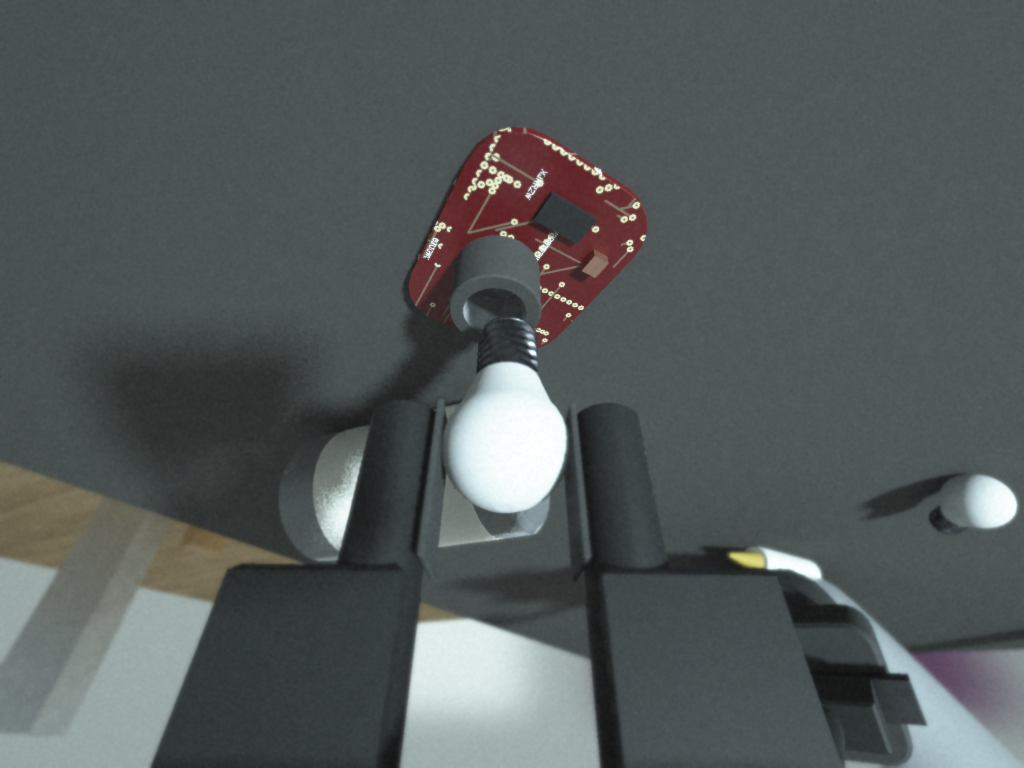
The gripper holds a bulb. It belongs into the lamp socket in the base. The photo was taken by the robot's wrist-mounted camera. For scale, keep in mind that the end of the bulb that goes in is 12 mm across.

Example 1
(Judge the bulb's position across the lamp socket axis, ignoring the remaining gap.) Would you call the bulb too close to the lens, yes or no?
No
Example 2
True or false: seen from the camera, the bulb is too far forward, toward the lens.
False
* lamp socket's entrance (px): (495, 313)
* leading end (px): (508, 336)
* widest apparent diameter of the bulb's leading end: 57 px
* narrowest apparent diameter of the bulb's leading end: 40 px
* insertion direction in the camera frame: [0.01, -0.79, 0.61]
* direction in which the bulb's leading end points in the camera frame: [0.01, -0.79, 0.61]
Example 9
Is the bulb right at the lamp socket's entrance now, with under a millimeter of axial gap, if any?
no
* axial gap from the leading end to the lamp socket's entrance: 5 mm
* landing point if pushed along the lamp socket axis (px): (508, 317)
